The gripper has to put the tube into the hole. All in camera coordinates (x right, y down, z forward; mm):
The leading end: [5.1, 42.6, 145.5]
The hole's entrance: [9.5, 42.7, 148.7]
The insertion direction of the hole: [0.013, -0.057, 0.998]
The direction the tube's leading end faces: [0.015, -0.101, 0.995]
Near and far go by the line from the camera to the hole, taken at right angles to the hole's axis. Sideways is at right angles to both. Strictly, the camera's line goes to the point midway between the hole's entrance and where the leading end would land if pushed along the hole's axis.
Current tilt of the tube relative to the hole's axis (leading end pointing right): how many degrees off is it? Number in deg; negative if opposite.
0
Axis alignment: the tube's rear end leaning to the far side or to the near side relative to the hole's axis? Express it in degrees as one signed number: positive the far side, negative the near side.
+3
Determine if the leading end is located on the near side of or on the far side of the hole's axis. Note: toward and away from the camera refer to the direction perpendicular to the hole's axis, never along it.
Near side
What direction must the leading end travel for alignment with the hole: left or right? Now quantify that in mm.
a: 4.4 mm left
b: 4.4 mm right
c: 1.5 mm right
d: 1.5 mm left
b
